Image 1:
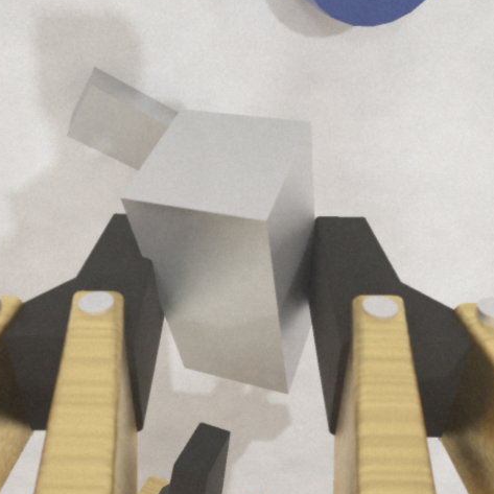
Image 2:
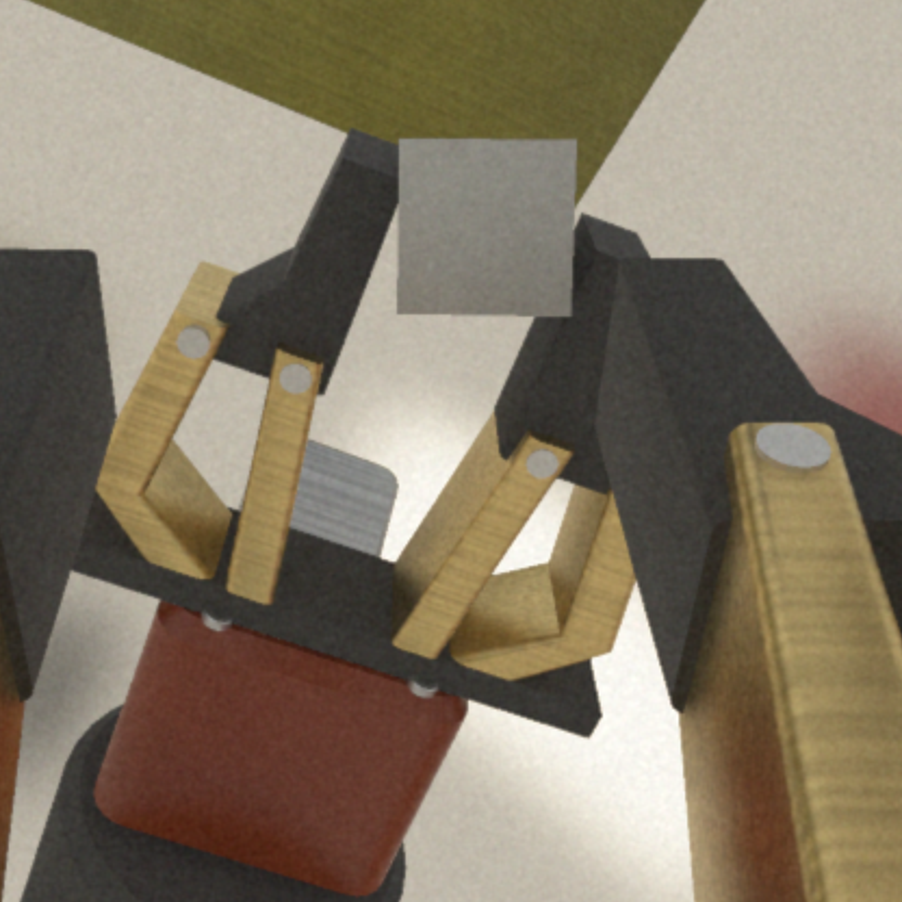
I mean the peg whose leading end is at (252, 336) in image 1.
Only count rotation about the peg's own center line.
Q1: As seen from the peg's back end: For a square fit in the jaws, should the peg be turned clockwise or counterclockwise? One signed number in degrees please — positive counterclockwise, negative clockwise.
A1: 19

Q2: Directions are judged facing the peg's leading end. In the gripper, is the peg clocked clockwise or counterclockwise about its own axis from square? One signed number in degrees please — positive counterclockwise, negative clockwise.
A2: 19

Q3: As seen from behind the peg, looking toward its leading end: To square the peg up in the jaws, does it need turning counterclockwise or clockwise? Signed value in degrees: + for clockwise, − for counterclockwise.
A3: -19
